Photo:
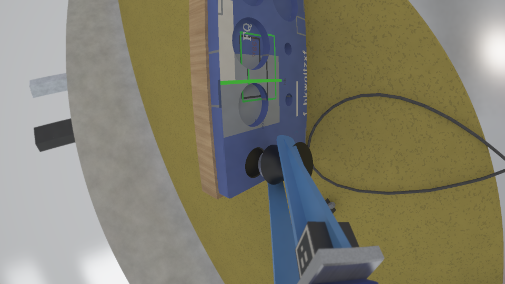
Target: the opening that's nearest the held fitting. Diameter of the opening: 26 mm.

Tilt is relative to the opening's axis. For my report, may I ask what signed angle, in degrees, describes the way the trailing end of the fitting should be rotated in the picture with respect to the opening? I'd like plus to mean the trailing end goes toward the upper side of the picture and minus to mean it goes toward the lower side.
-13°
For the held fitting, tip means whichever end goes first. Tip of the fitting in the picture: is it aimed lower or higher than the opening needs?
lower
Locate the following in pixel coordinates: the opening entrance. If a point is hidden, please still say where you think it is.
[256, 162]
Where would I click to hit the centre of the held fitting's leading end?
[268, 164]
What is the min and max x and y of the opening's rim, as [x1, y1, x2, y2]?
[245, 148, 265, 176]
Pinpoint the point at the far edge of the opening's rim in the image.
[264, 165]
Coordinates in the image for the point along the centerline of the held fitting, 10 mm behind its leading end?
[276, 164]
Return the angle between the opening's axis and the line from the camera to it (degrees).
51 degrees
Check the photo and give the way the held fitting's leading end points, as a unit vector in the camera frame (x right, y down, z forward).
[-0.68, 0.08, 0.73]
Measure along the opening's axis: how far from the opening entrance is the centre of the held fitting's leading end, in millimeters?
10.9 mm
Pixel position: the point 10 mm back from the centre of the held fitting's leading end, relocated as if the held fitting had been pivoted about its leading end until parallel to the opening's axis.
[277, 167]
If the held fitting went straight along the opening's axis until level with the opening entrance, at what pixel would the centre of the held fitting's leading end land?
[258, 161]
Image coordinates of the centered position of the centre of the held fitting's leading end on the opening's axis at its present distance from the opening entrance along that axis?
[265, 165]
